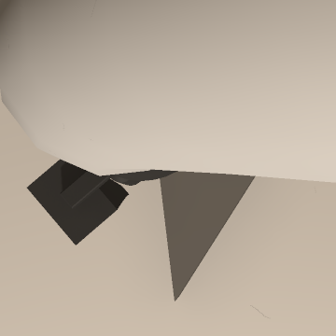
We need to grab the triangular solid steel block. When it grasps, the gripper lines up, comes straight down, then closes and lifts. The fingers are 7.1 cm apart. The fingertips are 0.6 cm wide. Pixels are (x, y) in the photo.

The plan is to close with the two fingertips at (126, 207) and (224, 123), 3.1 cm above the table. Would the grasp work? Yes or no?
No
